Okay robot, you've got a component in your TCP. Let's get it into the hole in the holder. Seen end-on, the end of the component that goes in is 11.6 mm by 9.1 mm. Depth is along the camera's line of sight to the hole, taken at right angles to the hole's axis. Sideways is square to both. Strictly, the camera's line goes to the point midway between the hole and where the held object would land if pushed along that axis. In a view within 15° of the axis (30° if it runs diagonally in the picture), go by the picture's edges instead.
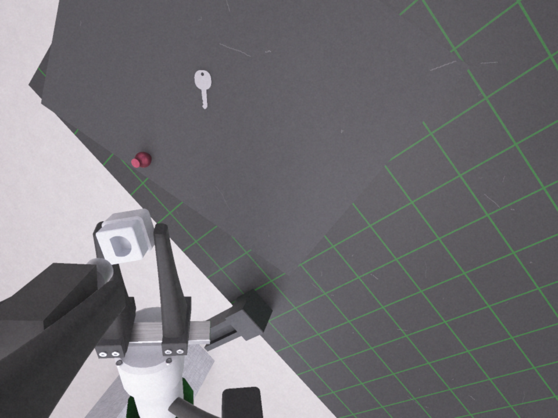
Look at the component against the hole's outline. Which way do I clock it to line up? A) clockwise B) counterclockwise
B
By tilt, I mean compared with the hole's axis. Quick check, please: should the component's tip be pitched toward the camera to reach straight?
Yes
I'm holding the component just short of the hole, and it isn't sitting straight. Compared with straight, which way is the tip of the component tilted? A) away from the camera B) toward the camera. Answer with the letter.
A
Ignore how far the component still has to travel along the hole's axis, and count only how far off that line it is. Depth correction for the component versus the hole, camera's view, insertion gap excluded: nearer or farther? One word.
farther
